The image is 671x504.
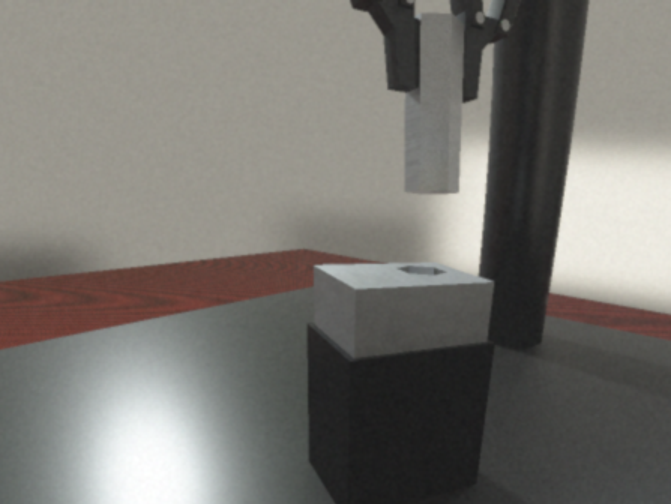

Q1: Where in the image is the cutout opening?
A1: (421, 270)

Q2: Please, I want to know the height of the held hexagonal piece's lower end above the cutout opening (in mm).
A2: 38.3

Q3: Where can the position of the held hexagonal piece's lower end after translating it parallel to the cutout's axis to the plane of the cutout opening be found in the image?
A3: (426, 271)

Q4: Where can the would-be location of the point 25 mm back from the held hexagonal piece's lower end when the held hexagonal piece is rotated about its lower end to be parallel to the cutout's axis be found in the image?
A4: (436, 135)

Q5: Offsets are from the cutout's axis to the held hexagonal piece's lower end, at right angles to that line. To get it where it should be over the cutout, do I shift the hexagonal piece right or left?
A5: left

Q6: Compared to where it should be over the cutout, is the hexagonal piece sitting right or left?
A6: right

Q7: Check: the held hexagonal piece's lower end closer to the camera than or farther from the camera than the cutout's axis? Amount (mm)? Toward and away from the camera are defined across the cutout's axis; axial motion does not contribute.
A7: Hard to tell from this view: somewhere between 9.0 mm closer and 10.0 mm farther. I'd look again from closer, or from another side.

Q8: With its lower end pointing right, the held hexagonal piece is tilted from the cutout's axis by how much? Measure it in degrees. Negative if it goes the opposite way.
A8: 3
